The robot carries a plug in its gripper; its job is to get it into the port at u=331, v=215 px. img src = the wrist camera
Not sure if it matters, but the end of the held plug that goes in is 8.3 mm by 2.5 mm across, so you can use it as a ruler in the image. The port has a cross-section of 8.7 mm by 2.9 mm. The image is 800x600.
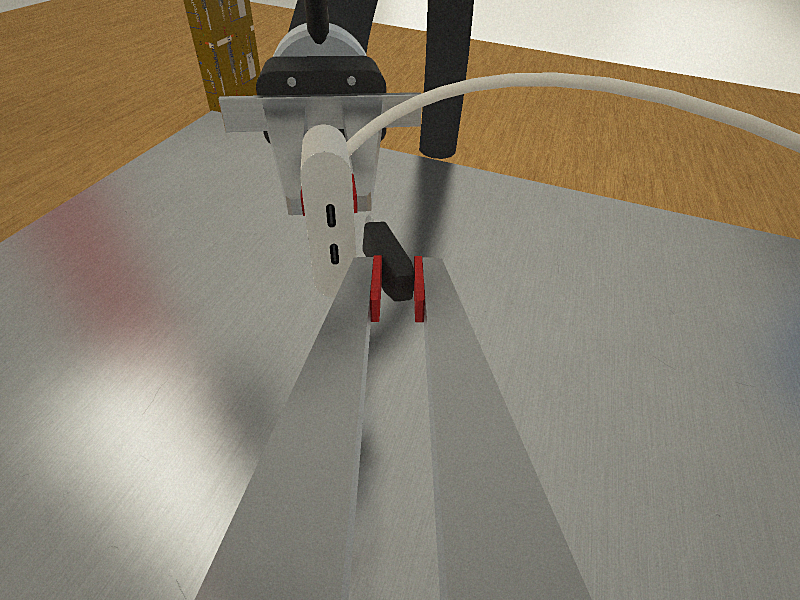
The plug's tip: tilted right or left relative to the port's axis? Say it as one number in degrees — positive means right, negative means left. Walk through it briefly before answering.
Tip at (368, 226)
30 mm back along its center line: (396, 274)
If it were straight, that would be at (377, 276)
The difference has a component of 18.9 px right
At about 3.48 px/mm, that's 18.9 / 3.48 = 5.4 mm
Its back end leans asin(5.4 / 30) = 10° that way, so its tip points left
Final answer: -10
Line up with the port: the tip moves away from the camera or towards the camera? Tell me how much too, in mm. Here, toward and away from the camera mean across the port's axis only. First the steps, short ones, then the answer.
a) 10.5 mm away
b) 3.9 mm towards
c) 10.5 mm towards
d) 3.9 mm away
Tip at (368, 226), port at (331, 215)
Gap along the axis ≈ 2.8 mm
Pushed straight in, it lands at (367, 222)
Its miss has a component of 10.5 px away from the camera
Scale that way ≈ 2.67 px/mm
Offset = 10.5 / 2.67 = 3.9 mm
Final answer: b
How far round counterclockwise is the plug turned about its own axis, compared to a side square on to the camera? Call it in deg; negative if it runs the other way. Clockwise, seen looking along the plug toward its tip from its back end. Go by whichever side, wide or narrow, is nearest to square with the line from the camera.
-32
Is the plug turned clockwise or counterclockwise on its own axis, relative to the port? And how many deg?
clockwise, 7 degrees
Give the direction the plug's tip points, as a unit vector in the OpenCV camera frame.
[-0.33, -0.59, 0.74]
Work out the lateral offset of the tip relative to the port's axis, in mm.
12.5 mm
